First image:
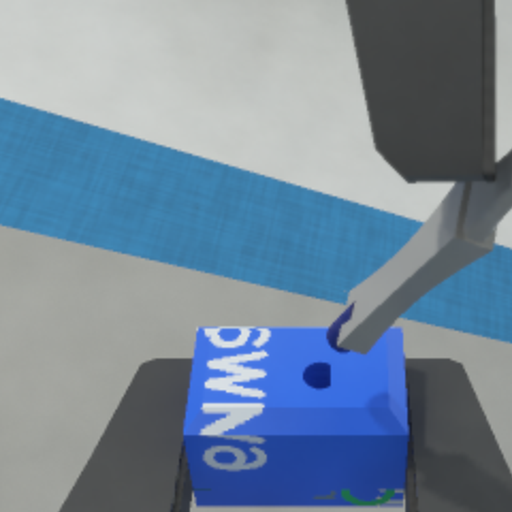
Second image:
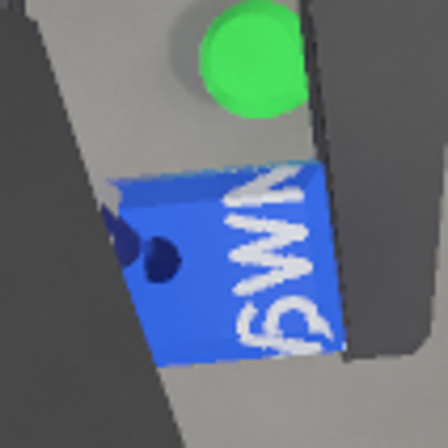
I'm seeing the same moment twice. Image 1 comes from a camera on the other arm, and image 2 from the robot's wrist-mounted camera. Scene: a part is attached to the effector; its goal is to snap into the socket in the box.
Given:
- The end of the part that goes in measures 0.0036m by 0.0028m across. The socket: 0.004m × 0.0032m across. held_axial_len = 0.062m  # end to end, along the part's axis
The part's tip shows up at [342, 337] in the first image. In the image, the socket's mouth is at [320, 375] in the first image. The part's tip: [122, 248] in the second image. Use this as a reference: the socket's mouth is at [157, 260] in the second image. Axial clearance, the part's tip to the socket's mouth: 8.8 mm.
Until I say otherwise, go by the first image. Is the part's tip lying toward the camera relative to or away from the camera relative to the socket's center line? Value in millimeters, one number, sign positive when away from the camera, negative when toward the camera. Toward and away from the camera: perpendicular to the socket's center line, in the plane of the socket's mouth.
-2

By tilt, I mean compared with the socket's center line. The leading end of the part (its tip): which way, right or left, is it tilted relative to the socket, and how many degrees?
Left, 17°
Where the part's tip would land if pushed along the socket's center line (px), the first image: [342, 388]
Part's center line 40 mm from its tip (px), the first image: [504, 185]
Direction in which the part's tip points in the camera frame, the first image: [-0.29, 0.33, 0.90]

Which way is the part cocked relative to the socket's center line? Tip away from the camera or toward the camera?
Away

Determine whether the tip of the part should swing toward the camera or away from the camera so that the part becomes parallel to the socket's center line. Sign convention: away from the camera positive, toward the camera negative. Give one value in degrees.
-25

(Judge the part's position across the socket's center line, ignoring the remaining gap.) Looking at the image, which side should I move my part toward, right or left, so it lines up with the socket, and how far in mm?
Left, 3 mm

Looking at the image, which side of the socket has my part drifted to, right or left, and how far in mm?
Right, 3 mm
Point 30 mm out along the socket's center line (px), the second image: [150, 292]
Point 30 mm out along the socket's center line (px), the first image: [315, 172]
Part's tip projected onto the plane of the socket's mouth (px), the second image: [126, 241]

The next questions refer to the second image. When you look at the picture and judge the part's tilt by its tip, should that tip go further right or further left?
The tip should go further left.

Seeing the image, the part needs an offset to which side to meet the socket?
The right

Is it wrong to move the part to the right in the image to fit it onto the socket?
No
